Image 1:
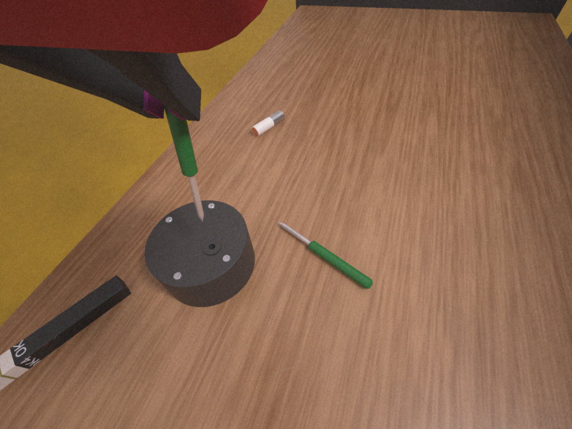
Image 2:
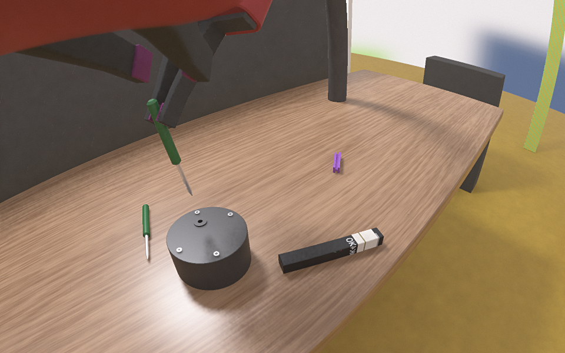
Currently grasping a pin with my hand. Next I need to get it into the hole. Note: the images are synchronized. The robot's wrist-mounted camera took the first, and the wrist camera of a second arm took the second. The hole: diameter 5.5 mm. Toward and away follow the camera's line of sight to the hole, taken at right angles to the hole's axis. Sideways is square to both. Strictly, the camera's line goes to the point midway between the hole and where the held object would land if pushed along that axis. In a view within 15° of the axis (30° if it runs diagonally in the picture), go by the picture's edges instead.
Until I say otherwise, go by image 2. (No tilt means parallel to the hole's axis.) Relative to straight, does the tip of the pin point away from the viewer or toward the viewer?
away
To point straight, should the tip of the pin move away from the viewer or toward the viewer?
toward
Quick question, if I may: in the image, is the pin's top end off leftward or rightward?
It is off 10° leftward.
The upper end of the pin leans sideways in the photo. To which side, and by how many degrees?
Left, 10°
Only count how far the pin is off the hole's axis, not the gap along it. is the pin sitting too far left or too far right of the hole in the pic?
too far left
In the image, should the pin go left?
No
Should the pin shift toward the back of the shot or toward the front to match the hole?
Toward the front
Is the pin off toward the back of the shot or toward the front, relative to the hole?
Toward the back
